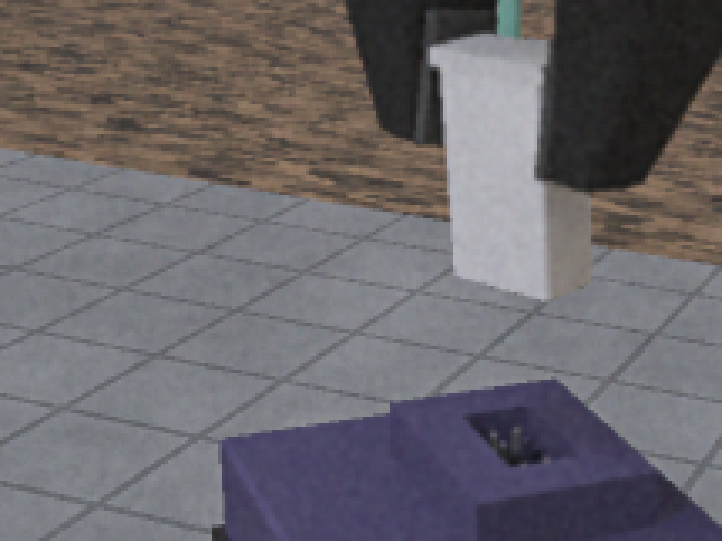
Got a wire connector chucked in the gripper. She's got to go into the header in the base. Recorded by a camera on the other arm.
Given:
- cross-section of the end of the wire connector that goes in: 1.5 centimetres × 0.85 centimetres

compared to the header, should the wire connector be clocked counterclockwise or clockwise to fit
clockwise

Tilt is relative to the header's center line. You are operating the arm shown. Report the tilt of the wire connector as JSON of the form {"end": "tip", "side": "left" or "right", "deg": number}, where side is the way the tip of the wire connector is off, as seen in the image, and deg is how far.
{"end": "tip", "side": "right", "deg": 4.1}

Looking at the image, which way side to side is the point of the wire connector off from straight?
Right

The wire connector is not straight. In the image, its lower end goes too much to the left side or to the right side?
right

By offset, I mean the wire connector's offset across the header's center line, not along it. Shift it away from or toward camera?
Toward

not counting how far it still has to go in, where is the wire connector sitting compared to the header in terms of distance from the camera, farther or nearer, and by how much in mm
farther, 4.9 mm

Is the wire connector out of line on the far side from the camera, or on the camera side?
On the far side from the camera, 4.9 mm.
